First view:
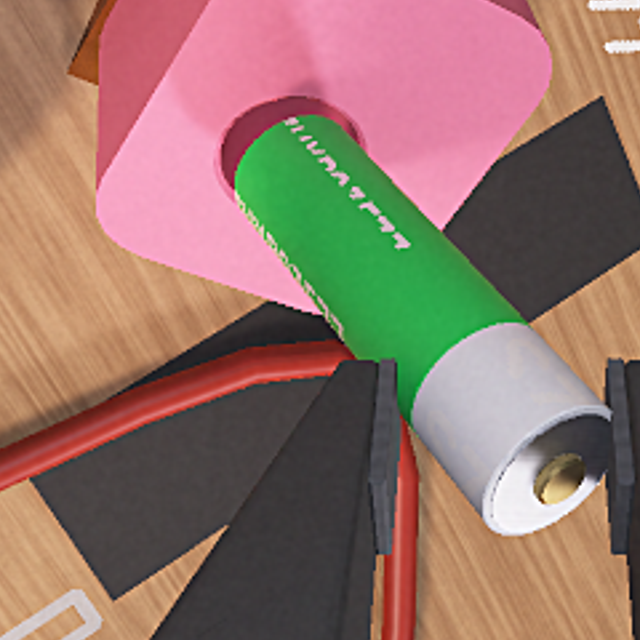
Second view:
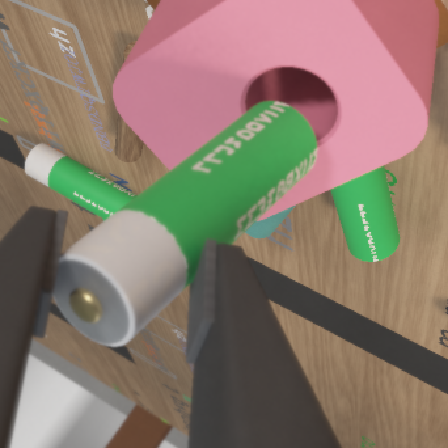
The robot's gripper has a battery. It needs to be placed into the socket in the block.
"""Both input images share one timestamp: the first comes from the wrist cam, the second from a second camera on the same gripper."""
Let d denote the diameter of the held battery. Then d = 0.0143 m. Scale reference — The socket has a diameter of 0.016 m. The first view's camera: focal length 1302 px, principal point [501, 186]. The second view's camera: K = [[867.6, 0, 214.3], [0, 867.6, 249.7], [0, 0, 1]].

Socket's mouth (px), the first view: [291, 159]
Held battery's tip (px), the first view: [293, 170]
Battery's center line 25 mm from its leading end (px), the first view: [407, 302]
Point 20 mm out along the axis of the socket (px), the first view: [310, 274]
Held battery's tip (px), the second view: [280, 139]
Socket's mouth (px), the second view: [290, 110]
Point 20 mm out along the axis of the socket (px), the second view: [267, 183]
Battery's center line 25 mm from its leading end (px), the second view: [197, 210]
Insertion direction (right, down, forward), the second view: [0.23, -0.67, 0.70]
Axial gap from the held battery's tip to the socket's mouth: 5.4 mm
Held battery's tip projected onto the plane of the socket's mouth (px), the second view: [286, 121]
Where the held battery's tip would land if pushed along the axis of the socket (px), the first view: [288, 141]
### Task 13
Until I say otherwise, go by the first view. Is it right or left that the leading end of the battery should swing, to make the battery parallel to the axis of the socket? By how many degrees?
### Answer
20° right
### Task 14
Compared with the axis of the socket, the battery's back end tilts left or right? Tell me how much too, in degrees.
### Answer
20° right
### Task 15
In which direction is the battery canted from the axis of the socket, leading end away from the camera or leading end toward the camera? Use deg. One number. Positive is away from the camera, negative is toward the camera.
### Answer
-1
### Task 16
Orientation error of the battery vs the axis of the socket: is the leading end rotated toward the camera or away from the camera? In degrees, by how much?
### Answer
1° toward
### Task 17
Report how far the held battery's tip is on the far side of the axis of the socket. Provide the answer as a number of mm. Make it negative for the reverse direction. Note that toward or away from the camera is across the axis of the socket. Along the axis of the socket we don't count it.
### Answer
-2.5
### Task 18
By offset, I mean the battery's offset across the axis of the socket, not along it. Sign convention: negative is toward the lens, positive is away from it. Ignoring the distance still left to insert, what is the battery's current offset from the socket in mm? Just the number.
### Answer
-2.5
